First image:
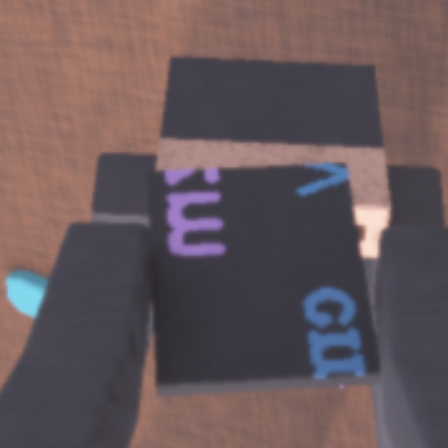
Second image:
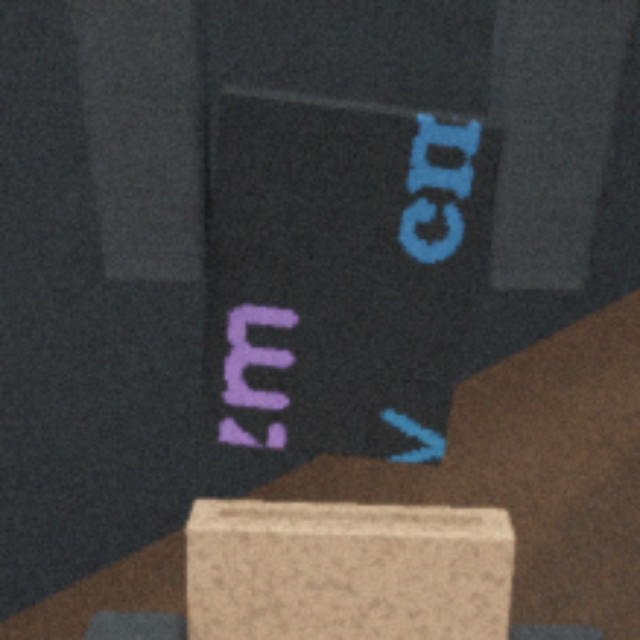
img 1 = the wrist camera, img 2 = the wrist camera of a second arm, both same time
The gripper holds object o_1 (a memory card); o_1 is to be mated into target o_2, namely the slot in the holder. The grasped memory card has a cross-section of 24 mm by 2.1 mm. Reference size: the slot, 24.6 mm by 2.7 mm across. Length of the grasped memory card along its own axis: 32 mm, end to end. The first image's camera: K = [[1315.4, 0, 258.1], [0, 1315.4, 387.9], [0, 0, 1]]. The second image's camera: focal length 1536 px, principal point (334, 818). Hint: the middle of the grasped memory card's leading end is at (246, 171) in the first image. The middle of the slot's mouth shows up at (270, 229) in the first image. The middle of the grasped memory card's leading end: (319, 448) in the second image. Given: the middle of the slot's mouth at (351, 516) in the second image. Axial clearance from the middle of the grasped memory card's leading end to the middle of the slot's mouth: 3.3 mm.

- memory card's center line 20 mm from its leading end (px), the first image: (260, 299)
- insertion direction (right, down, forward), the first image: [0.01, -0.68, 0.74]
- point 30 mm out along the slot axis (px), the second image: (362, 168)
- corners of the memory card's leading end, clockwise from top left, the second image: (197, 430), (439, 457), (440, 467), (196, 440)
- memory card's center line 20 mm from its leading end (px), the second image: (344, 245)
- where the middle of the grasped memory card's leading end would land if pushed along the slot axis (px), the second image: (318, 481)
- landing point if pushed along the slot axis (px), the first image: (247, 156)
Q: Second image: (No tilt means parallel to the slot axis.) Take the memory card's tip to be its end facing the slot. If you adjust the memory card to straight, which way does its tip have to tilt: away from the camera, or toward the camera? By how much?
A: Toward the camera, 11 degrees
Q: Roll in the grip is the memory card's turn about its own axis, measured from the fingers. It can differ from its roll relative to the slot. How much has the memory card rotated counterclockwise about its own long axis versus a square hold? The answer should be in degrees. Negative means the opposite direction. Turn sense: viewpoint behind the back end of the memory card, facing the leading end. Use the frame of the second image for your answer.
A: -1
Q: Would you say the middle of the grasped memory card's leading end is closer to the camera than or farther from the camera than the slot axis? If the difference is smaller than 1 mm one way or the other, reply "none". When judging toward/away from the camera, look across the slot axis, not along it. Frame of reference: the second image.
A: farther
